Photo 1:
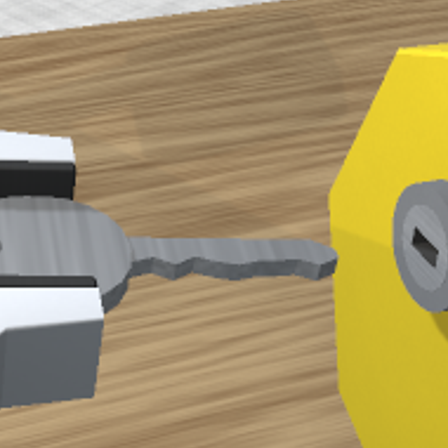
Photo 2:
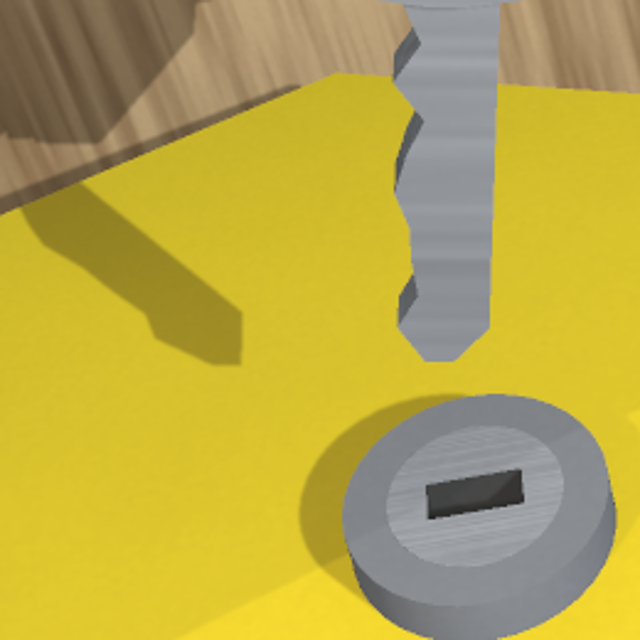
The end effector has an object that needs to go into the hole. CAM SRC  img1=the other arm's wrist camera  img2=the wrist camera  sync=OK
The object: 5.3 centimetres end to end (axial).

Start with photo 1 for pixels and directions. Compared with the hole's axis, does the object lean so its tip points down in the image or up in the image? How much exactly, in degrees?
9° down
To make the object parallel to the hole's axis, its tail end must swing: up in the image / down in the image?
down
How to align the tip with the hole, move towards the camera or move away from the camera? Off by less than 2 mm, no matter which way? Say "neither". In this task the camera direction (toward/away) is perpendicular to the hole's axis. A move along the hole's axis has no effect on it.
neither
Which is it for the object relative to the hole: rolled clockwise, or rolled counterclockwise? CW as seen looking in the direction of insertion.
clockwise
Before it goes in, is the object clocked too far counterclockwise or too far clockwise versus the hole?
clockwise
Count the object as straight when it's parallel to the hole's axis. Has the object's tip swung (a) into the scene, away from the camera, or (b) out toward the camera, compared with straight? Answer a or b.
b
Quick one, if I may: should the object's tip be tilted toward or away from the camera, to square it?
Away
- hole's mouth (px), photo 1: (425, 247)
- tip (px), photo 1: (334, 261)
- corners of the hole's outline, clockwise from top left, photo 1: (415, 225), (439, 251), (435, 270), (411, 244)
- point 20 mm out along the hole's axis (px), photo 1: (294, 268)
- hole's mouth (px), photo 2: (474, 494)
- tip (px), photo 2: (439, 345)
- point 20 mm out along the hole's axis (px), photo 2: (420, 274)
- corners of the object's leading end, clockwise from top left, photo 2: (425, 329), (454, 329), (454, 361), (425, 361)
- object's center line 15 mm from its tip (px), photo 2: (442, 170)
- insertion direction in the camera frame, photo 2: [0.16, 0.84, 0.51]
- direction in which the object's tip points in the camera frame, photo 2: [-0.03, 0.83, 0.56]
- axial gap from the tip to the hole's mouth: 13.9 mm
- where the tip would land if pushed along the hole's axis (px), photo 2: (476, 494)
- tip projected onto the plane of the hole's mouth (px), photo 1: (424, 247)
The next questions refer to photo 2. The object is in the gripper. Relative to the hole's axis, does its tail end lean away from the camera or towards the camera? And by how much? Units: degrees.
5° towards
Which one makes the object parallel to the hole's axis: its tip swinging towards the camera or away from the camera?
towards
